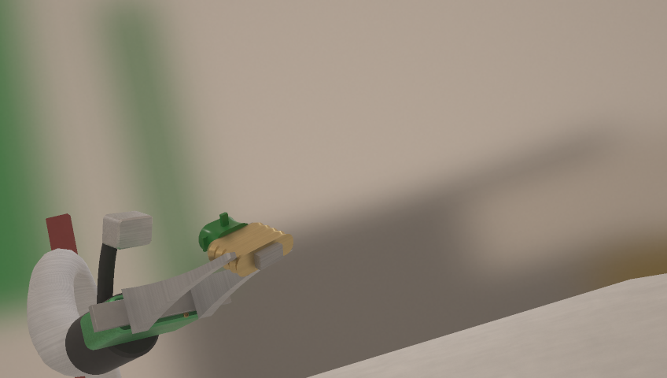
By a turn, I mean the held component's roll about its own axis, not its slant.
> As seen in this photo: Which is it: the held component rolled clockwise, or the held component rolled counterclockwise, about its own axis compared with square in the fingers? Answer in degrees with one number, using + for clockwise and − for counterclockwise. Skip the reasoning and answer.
-17.3
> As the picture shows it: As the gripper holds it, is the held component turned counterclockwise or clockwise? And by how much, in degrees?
17.3 deg counterclockwise
